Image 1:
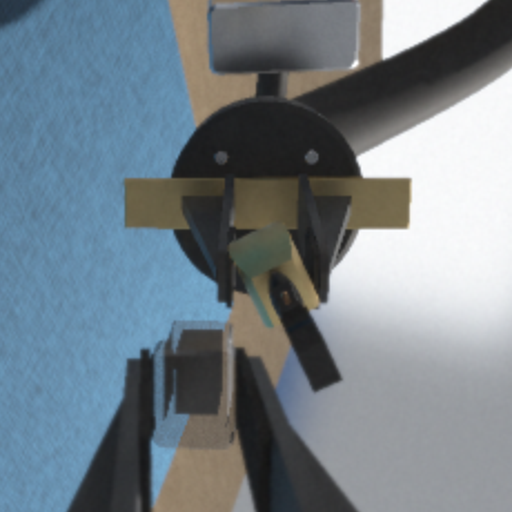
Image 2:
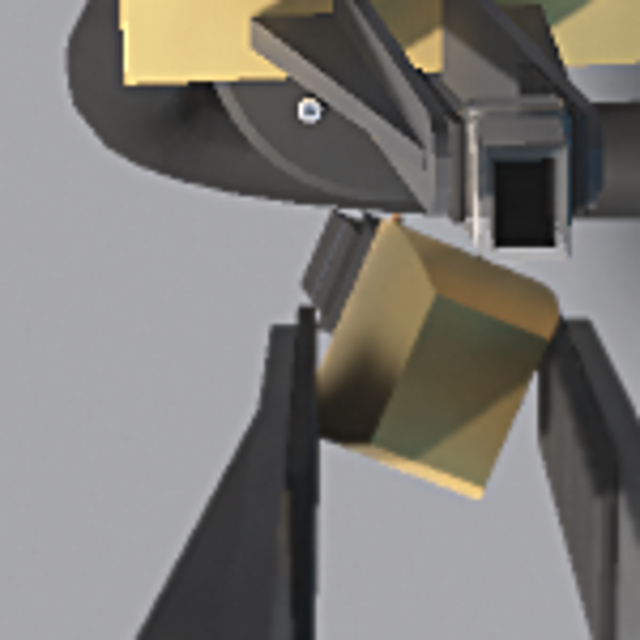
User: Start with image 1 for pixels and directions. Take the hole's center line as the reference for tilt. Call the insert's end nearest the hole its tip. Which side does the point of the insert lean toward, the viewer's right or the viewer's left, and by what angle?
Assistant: The viewer's right, 10°

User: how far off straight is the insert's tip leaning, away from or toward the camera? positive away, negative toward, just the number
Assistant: +6°

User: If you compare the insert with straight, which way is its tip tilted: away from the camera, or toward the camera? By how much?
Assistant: Away from the camera, 6 degrees

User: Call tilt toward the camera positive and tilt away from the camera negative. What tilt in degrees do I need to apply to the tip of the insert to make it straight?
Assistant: +6°

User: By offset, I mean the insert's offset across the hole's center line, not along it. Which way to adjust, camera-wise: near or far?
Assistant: Near.

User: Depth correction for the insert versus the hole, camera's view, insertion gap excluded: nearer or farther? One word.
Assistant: nearer

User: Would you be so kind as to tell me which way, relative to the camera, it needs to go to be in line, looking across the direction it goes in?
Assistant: Toward the camera

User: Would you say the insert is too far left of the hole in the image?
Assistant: No
